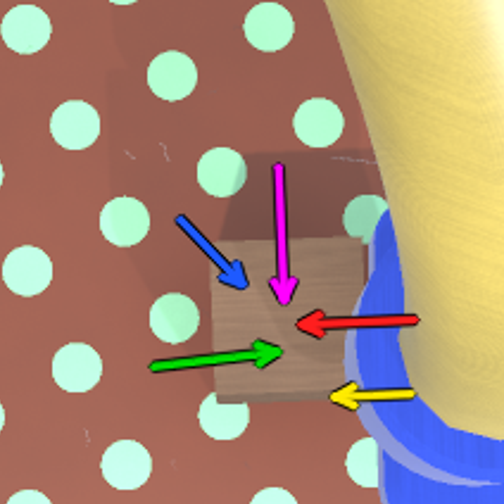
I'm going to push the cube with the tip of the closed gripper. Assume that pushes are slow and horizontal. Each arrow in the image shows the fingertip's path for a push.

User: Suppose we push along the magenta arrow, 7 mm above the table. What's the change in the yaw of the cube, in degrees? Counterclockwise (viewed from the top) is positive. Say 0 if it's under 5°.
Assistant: 0
